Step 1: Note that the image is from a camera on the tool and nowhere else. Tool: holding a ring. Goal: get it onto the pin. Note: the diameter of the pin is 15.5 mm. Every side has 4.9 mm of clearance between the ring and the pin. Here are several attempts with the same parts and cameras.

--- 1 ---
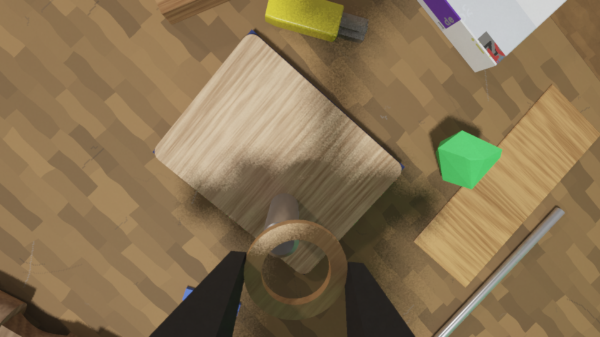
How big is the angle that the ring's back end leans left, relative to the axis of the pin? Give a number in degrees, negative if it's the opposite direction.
-5
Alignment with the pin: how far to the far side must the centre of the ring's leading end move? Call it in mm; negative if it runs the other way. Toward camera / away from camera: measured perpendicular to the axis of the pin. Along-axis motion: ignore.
-5
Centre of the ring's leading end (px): (295, 267)
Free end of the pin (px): (280, 241)

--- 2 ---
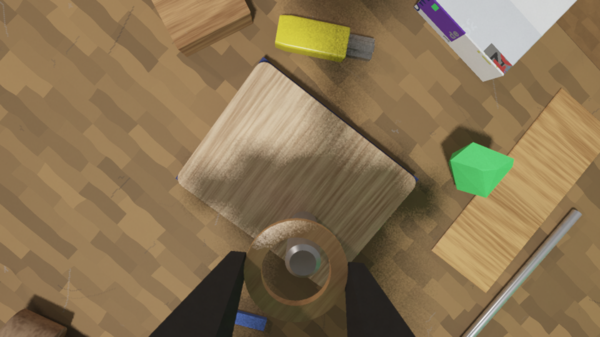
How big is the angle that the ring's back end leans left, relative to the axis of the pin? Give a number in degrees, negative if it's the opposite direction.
-3
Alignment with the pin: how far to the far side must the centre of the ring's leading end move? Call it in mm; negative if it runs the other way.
6
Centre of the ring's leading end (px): (295, 267)
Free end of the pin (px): (302, 263)

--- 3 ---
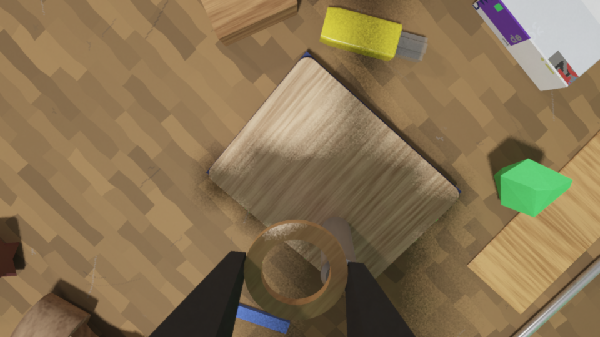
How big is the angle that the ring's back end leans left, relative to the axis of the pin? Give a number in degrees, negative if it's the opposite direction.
-3
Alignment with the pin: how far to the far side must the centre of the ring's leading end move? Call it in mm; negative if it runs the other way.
9
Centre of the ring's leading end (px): (296, 267)
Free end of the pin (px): (339, 277)

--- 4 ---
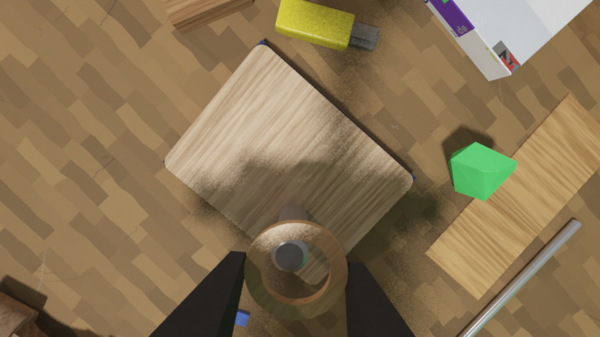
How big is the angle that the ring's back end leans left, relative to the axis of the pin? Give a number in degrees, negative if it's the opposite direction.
0
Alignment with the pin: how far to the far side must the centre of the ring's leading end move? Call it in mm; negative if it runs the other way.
0
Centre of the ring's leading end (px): (296, 267)
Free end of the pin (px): (289, 256)

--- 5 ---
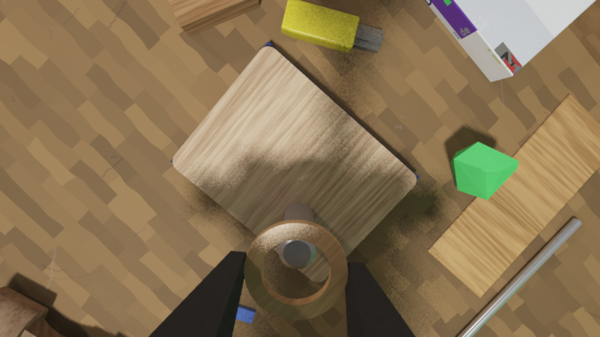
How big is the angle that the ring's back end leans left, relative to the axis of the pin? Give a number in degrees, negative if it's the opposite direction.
0
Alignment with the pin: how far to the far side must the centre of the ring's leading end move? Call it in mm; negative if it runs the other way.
0
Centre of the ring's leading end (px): (296, 267)
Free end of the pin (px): (296, 253)

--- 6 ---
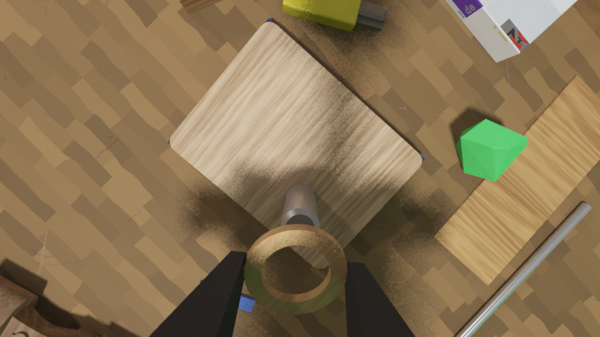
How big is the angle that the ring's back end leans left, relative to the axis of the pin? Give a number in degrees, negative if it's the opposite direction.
-4
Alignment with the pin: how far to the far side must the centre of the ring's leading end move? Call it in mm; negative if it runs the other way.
-13
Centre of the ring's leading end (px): (295, 267)
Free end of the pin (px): (300, 228)

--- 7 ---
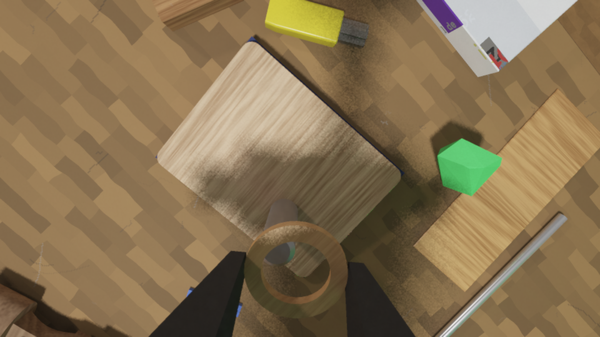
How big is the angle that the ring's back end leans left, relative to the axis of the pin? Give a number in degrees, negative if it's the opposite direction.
1
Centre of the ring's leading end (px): (296, 267)
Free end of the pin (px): (276, 251)

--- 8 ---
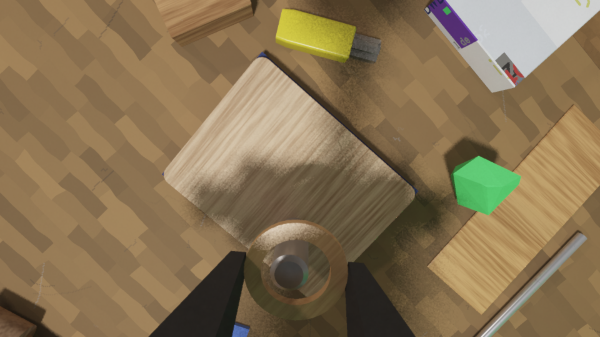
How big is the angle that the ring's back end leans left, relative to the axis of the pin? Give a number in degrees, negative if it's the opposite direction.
0
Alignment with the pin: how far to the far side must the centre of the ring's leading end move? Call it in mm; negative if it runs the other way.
6
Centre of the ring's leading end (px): (296, 267)
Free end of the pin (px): (288, 275)
